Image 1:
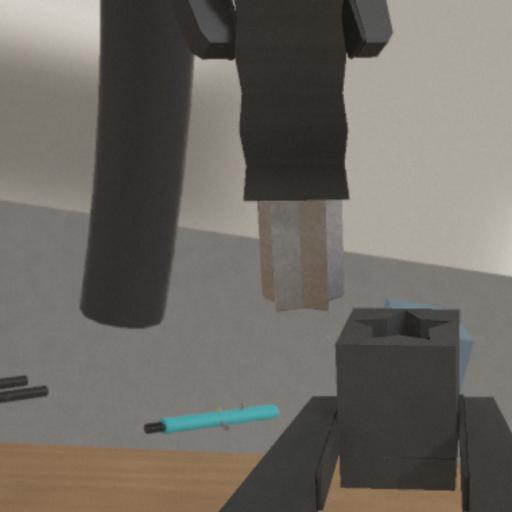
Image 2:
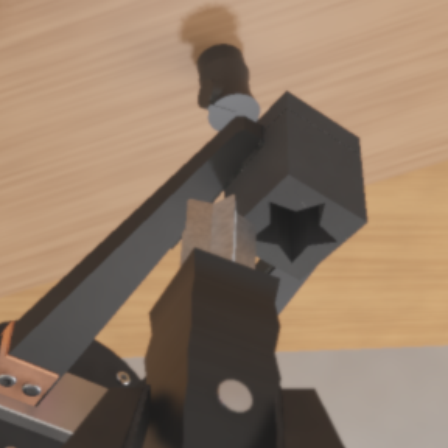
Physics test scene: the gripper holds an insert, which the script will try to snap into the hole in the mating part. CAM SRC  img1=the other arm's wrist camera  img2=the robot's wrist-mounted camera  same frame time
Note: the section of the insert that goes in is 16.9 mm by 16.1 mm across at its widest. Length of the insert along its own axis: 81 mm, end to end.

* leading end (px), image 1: (303, 301)
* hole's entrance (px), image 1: (401, 325)
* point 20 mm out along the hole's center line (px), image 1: (399, 232)
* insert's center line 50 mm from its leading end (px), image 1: (293, 47)
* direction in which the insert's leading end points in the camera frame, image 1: [-0.01, 0.95, 0.31]
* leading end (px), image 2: (217, 218)
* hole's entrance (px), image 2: (294, 230)
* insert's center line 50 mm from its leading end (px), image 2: (208, 400)
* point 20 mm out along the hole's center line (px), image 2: (296, 292)
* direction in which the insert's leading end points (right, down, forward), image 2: [0.01, -0.75, 0.66]
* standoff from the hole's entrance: 0.006 m
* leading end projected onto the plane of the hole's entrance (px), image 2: (217, 200)
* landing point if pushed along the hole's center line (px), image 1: (304, 329)
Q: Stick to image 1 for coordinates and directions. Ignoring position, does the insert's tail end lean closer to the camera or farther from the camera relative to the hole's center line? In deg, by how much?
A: closer, 1 degree
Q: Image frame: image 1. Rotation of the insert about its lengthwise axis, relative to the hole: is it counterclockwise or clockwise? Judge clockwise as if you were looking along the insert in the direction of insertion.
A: counterclockwise
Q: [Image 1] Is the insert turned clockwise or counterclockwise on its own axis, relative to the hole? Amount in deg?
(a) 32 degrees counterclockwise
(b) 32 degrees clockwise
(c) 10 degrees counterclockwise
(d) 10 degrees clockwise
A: c
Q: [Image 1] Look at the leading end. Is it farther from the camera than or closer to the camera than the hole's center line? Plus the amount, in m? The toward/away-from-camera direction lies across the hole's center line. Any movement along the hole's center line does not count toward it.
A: 0.000 m
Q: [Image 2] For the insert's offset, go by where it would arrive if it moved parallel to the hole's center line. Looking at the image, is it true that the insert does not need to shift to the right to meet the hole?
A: No
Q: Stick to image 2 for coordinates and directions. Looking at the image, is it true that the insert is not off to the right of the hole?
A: Yes
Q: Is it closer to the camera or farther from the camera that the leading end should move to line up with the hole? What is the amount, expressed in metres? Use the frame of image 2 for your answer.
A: farther, 0.009 m
